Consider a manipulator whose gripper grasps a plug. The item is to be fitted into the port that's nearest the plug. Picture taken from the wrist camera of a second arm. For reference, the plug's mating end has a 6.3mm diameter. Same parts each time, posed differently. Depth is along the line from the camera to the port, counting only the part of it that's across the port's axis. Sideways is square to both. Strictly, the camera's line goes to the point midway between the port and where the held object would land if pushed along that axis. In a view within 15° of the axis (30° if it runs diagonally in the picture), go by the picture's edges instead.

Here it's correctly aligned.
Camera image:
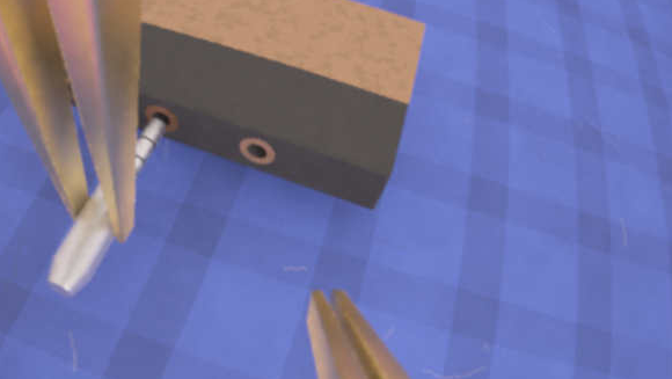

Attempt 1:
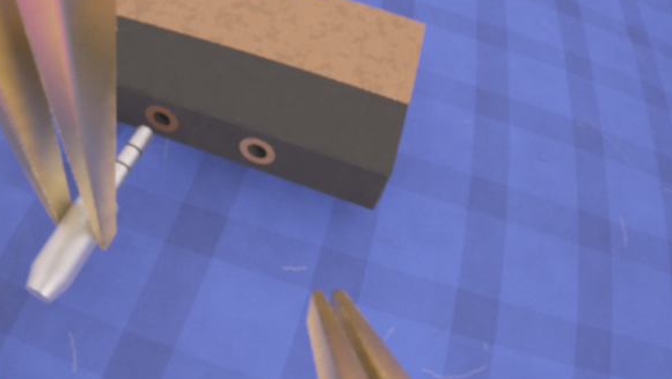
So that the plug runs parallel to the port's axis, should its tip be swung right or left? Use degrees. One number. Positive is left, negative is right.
+2
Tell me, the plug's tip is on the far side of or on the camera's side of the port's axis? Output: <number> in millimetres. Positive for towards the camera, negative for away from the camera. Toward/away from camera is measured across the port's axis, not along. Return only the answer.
-1
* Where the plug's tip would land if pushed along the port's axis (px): (155, 117)

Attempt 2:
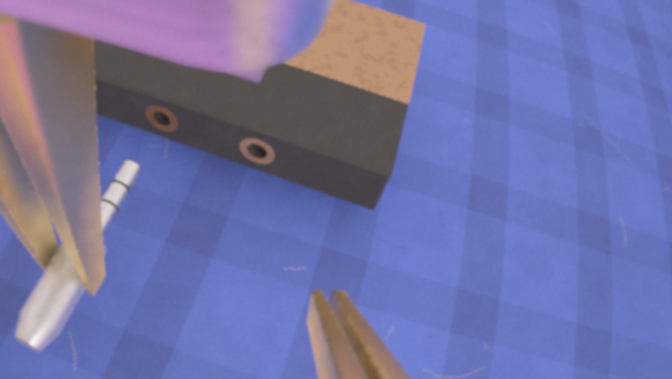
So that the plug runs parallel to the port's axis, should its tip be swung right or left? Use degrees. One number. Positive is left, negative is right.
0
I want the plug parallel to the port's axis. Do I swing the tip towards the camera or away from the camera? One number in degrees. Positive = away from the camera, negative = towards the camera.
0
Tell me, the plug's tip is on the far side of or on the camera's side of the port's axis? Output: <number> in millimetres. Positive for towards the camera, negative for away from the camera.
0
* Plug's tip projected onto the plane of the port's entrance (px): (161, 118)

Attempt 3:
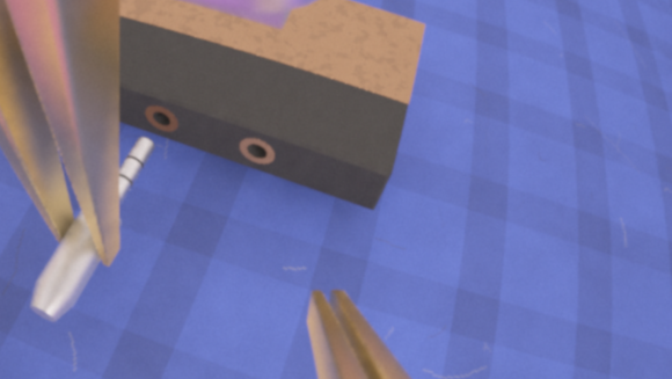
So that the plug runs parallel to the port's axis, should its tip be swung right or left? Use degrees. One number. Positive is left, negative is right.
0
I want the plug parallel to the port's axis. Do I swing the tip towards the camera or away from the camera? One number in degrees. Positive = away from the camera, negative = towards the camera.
0
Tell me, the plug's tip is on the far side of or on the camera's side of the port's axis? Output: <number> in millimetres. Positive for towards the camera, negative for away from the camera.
0
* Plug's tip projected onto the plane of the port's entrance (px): (161, 118)

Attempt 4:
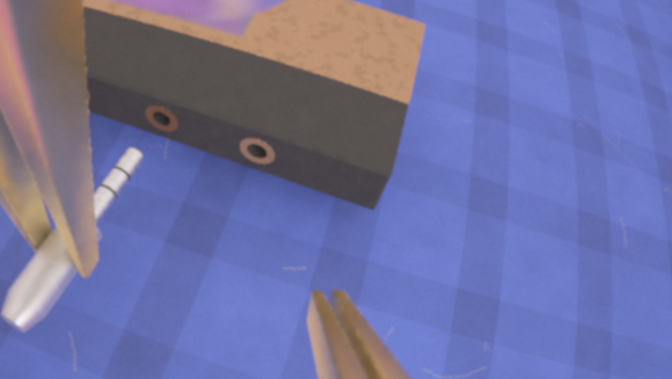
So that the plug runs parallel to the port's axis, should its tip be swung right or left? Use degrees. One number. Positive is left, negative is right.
+5
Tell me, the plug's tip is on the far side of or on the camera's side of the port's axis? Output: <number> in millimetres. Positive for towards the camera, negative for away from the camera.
+3
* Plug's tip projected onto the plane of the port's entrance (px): (161, 112)
